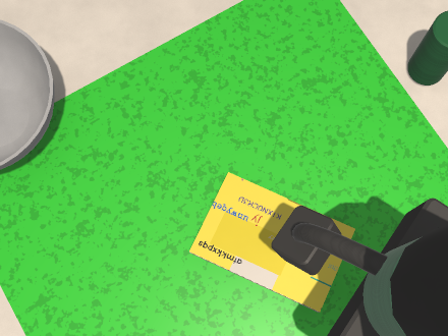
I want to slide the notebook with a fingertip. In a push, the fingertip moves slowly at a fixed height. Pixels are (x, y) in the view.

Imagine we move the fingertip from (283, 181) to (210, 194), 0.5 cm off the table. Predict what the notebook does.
It slides, and turns counterclockwise by about 20° (seen from above).

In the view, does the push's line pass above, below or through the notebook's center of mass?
Above it

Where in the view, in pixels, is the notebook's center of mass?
(272, 241)

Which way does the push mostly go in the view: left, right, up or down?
left
